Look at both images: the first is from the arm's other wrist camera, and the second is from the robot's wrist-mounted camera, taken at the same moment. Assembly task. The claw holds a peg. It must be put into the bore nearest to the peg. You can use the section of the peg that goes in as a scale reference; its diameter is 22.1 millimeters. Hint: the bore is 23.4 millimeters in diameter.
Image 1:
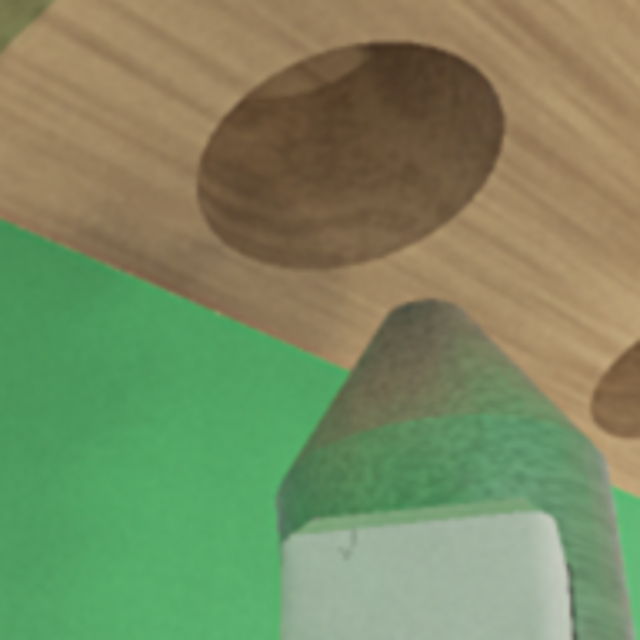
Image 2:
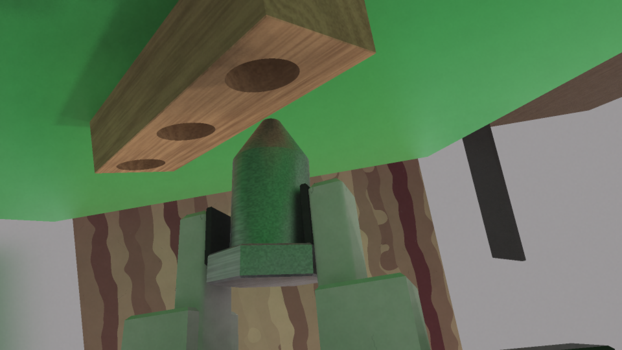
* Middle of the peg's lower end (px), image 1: (425, 320)
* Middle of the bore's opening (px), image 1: (355, 164)
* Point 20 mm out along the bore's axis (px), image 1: (448, 375)
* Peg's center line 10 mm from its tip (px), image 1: (440, 448)
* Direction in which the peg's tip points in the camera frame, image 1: [-0.16, -0.92, 0.37]
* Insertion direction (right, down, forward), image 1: [-0.40, -0.83, 0.40]
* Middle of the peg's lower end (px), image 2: (271, 123)
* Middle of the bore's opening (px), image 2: (262, 77)
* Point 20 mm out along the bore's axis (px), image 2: (273, 138)
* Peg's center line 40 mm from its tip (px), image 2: (271, 255)
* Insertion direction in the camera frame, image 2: [-0.18, -0.97, 0.14]
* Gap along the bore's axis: 15 mm
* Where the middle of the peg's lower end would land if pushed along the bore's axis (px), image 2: (262, 77)
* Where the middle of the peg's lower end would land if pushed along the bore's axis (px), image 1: (356, 163)
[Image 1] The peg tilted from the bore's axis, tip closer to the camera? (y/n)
Yes
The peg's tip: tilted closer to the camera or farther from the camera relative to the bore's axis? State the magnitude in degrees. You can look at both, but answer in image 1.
Closer, 3°
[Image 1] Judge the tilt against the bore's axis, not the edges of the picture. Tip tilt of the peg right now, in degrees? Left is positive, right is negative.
-15°
